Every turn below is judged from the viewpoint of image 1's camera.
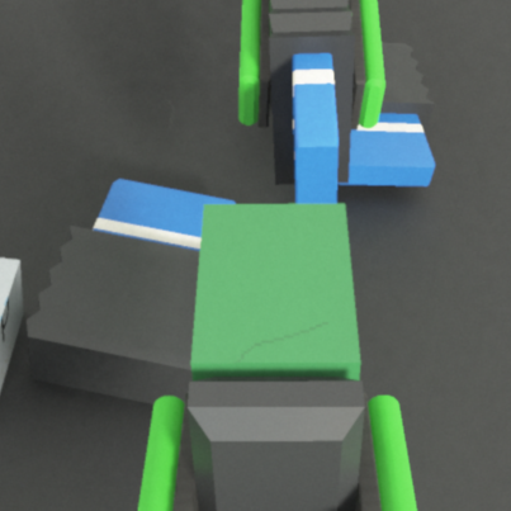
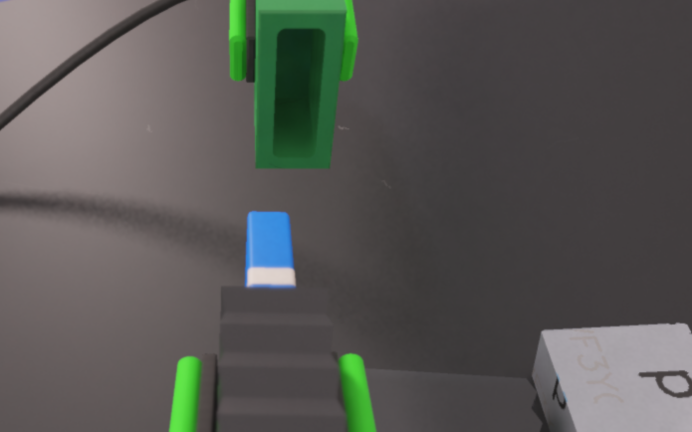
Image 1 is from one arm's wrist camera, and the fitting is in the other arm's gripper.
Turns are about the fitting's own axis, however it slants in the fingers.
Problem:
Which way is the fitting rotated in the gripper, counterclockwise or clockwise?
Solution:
Counterclockwise
